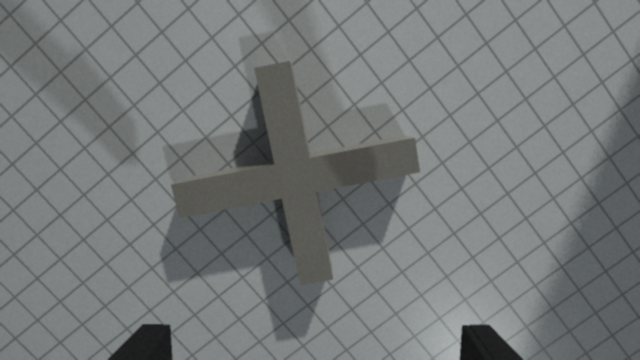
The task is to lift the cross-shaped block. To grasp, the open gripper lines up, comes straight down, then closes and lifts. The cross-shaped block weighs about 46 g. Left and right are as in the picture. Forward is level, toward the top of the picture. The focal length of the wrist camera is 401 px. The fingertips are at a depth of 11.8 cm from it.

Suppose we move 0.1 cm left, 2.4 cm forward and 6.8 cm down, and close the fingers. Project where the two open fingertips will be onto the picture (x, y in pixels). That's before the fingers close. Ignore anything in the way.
(220, 215) and (407, 216)

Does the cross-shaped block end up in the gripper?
No

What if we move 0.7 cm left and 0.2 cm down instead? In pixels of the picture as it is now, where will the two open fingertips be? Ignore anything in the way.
(152, 349) and (434, 350)

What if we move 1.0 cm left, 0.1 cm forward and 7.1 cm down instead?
(204, 261) and (384, 261)

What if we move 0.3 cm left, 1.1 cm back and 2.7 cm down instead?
(193, 337) and (423, 338)

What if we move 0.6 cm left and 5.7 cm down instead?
(206, 274) and (400, 275)
